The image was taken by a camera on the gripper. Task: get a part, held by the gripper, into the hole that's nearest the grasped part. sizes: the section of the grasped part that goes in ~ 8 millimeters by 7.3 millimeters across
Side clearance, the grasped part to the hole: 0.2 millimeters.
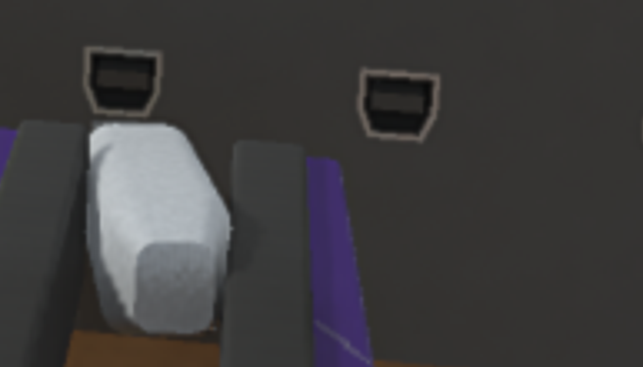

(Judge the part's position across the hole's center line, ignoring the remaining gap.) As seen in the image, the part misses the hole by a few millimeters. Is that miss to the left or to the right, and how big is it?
To the right, 2.2 mm

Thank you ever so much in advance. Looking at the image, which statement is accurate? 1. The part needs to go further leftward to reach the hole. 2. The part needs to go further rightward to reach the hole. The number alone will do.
1

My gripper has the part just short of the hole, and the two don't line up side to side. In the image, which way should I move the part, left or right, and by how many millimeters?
Left, 2.2 mm

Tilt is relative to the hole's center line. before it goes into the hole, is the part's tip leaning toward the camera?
no

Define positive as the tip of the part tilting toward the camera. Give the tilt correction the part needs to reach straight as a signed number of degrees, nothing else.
17

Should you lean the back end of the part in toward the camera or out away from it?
away

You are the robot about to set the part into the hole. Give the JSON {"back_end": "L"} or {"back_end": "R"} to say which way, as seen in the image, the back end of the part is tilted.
{"back_end": "R"}
